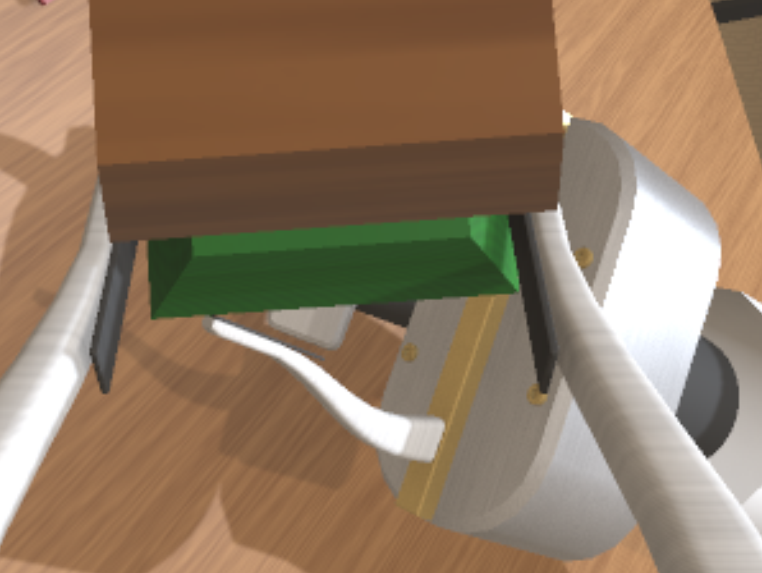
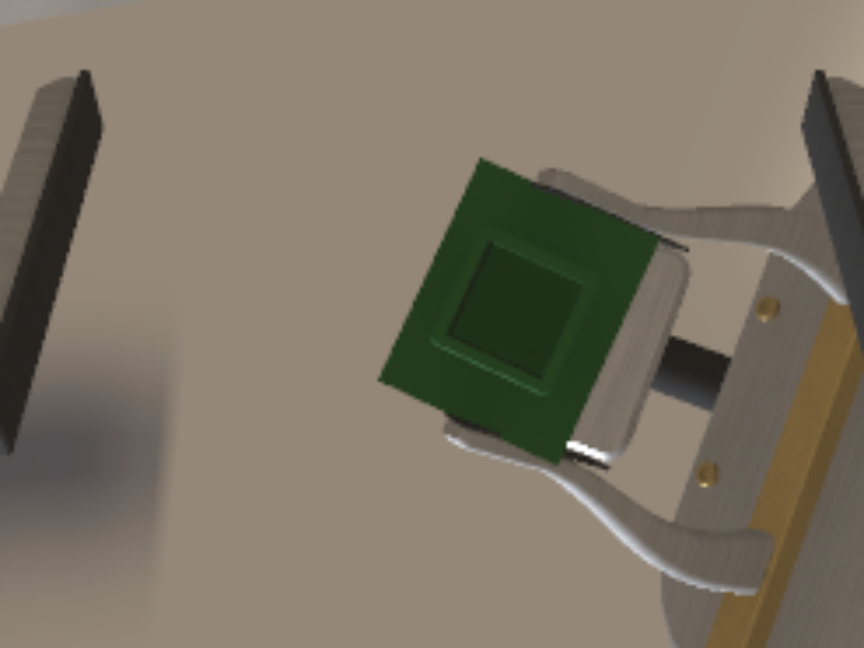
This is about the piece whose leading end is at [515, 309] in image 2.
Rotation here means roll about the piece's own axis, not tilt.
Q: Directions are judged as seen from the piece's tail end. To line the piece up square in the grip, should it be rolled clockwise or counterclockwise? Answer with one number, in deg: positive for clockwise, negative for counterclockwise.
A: 4
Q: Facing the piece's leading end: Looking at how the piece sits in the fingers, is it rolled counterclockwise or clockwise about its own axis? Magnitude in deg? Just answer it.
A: Clockwise, 4°
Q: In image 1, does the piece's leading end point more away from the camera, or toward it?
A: Away
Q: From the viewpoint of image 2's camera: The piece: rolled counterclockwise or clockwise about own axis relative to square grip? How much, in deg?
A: Clockwise, 4°
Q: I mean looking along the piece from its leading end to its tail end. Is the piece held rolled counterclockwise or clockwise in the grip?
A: Clockwise
